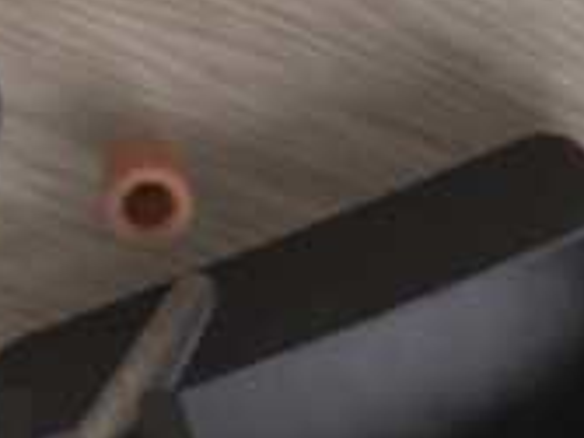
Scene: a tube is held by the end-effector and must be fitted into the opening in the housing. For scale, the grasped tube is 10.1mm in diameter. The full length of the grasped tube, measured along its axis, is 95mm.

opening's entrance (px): (148,207)
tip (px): (195,294)
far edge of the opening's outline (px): (154,230)
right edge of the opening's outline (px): (174,201)
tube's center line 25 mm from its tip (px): (172,334)
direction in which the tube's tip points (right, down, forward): [0.32, -0.22, 0.92]
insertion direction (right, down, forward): [0.00, -0.42, 0.91]
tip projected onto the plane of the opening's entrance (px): (189,274)
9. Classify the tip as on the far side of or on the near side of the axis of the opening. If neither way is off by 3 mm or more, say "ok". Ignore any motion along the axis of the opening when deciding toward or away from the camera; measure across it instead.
far side
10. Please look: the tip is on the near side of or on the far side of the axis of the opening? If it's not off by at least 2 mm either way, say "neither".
far side
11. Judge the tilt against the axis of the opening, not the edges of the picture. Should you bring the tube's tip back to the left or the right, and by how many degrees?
The left, 15.4°
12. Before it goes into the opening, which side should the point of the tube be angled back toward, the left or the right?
It should be angled back toward the left.
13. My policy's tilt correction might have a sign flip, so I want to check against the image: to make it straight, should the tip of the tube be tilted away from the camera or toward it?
The tip should be tilted toward the camera.
